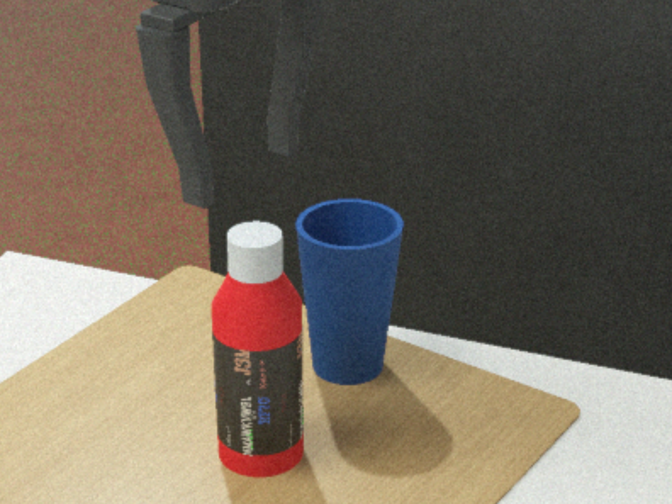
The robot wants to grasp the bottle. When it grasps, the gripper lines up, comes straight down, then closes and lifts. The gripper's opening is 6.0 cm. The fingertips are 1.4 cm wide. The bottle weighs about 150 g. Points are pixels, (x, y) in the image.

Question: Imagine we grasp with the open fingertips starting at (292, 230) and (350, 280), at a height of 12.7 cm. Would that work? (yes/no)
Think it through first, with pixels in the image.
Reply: Way in: clear.
Between the pads: nothing. They close 0.7 cm to the side of it.
Answer: no
